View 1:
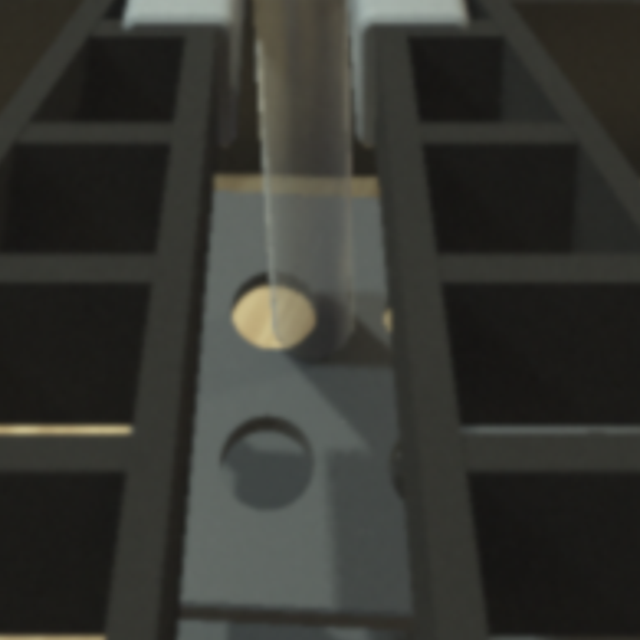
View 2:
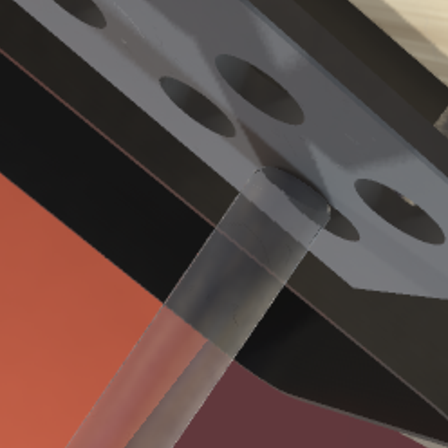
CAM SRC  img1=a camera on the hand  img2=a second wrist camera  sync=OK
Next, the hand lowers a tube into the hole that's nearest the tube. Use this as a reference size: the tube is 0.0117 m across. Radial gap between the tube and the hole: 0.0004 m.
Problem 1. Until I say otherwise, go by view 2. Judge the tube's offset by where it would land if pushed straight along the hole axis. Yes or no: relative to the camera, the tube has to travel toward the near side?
No

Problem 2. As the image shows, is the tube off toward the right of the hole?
No

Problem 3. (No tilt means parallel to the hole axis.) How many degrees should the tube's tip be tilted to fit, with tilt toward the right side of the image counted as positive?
3.3°

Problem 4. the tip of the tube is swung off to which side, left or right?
left
